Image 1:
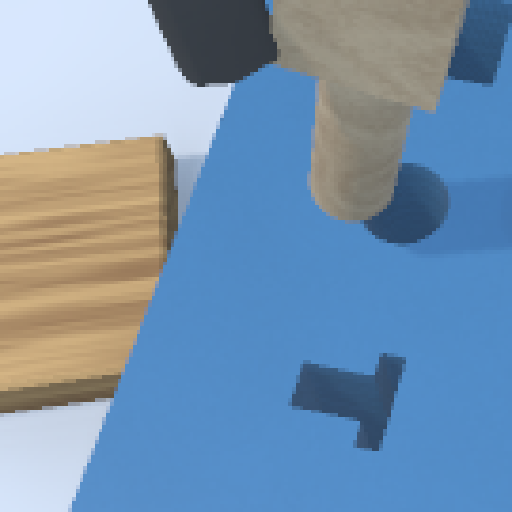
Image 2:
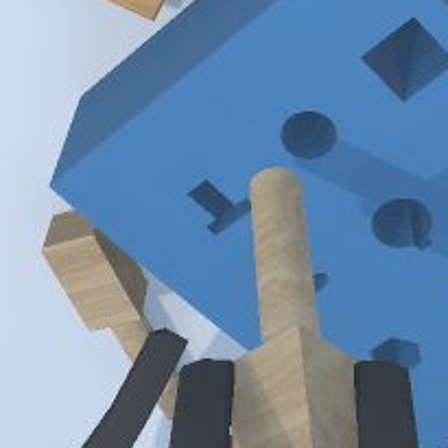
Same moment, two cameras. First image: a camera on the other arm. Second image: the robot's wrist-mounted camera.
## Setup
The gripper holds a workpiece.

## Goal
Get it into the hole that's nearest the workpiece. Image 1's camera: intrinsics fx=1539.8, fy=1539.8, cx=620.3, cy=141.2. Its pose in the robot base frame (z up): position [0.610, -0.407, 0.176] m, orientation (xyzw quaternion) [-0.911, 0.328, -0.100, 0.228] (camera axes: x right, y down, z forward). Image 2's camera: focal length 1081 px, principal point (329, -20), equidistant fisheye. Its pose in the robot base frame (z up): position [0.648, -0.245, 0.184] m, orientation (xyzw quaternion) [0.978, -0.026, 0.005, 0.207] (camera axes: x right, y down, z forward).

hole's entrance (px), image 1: (403, 202)
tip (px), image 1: (352, 181)
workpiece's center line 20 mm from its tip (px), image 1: (365, 95)
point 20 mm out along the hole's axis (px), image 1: (384, 106)
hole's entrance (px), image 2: (308, 135)
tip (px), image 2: (275, 185)
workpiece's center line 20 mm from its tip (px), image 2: (285, 283)
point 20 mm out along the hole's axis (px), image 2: (309, 205)
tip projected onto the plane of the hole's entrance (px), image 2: (277, 142)
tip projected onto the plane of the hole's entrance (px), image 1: (367, 239)
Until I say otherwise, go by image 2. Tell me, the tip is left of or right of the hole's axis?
left
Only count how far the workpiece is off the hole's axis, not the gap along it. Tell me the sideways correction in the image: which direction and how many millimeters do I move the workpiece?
Right, 5.2 mm
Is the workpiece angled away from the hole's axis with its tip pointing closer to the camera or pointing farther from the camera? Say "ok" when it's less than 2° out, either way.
closer
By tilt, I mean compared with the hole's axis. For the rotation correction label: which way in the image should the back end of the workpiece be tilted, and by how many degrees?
Left, 5.3°
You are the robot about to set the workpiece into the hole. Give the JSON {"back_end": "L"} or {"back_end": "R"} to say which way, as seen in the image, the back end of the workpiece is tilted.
{"back_end": "R"}
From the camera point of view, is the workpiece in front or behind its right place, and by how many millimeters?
Behind, 1.4 mm
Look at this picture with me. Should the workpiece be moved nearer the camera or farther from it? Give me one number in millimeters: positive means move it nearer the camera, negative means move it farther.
+1.4 mm
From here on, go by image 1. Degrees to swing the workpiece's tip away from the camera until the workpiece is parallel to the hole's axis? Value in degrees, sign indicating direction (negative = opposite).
-8.1
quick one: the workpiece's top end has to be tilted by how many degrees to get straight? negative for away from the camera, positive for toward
-8.1°
